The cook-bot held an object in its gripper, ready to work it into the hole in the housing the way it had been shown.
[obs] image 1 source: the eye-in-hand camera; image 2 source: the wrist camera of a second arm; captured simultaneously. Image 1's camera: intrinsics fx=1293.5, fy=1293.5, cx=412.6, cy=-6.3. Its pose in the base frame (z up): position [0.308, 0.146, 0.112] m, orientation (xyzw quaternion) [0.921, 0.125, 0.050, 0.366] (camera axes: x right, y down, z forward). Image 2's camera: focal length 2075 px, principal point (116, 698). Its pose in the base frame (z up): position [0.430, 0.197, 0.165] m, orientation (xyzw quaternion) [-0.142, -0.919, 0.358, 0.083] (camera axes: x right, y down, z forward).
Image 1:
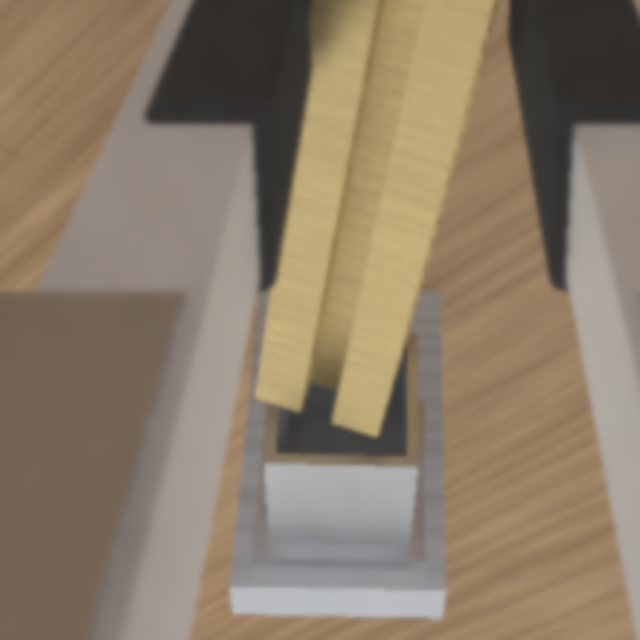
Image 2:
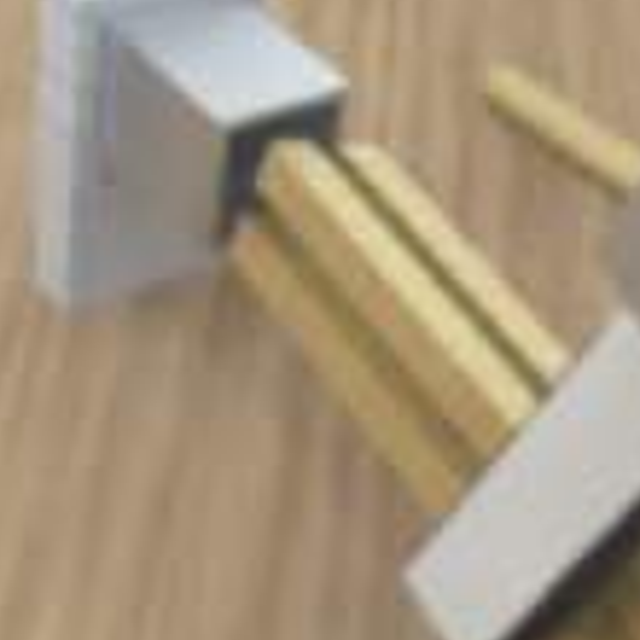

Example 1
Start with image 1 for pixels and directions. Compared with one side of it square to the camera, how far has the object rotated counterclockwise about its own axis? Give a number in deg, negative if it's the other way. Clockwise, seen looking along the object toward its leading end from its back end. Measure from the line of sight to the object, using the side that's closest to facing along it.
-6

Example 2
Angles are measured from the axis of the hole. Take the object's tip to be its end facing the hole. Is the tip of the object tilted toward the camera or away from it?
toward

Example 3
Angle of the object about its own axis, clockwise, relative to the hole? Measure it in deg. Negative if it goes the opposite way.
+14

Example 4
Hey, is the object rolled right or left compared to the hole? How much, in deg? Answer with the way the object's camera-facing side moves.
Left, 14°

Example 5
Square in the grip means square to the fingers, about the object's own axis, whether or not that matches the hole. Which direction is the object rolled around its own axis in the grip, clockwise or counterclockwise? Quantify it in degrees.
Clockwise, 14°

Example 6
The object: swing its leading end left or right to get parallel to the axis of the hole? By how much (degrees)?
Right, 7°

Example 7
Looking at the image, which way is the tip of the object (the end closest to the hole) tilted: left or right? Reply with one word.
left

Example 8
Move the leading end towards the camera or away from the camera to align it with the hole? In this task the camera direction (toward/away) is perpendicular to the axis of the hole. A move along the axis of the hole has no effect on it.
Towards

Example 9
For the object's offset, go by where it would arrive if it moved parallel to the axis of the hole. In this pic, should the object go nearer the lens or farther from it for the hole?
Nearer
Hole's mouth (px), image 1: (344, 395)
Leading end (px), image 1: (334, 364)
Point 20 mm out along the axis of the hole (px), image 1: (345, 303)
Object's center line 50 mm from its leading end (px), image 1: (395, 74)
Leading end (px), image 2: (302, 200)
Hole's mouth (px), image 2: (277, 172)
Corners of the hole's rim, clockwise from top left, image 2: (228, 130), (339, 96), (323, 211), (217, 245)
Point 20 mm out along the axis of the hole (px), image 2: (379, 261)
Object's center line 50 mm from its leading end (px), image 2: (533, 472)
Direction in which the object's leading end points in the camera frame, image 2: [-0.42, -0.70, 0.58]
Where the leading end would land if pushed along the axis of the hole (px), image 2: (284, 184)
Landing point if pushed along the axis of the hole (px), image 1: (334, 380)

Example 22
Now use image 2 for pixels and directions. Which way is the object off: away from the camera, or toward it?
away

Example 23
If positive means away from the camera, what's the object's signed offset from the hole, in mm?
+2.4 mm
